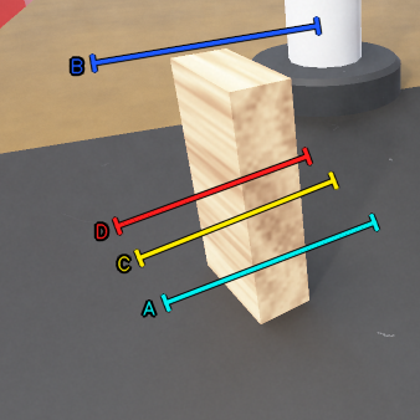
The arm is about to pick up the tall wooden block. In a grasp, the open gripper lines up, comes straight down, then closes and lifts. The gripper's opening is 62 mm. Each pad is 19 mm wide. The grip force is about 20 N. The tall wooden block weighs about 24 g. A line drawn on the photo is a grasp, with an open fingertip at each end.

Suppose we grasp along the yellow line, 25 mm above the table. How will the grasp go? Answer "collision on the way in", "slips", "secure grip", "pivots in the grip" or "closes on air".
secure grip
